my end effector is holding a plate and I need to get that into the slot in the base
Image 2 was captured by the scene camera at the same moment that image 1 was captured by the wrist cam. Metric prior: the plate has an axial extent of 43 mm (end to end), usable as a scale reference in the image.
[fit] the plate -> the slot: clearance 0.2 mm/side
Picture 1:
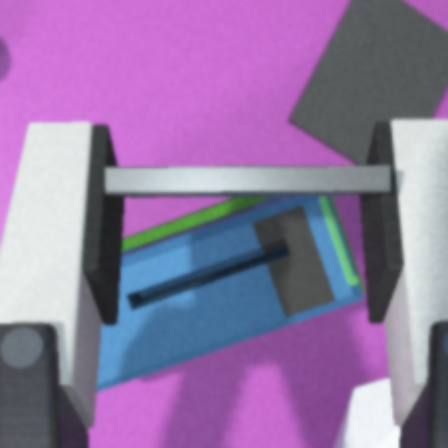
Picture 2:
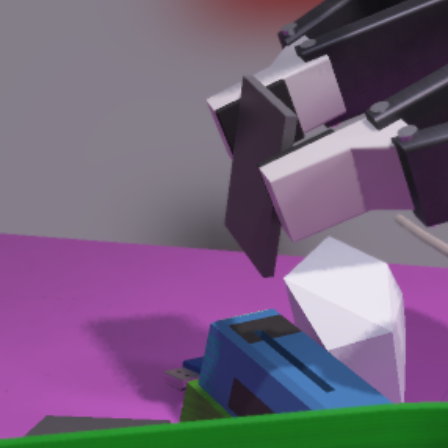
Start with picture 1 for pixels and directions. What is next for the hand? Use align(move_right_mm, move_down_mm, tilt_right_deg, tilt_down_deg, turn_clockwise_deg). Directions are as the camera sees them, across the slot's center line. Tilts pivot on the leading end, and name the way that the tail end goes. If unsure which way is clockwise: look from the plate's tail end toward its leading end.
align(-5.4, 17.9, -3, 3, -19)
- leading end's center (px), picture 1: [234, 187]
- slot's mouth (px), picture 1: [208, 274]
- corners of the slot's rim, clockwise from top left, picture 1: [125, 294], [285, 238], [290, 254], [131, 310]
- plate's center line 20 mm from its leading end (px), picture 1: [240, 184]
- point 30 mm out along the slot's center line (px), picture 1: [201, 298]
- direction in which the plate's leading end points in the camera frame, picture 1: [-0.04, -0.02, 1.00]
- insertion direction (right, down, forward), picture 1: [0.01, -0.07, 1.00]
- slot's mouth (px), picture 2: [292, 360]
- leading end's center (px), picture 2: [247, 250]
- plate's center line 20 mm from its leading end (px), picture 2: [257, 179]
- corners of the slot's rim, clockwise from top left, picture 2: [252, 331], [261, 329], [335, 390], [326, 392]
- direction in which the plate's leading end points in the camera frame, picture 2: [-0.13, 0.90, 0.41]
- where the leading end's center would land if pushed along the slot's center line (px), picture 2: [226, 349]
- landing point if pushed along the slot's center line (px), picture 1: [235, 182]
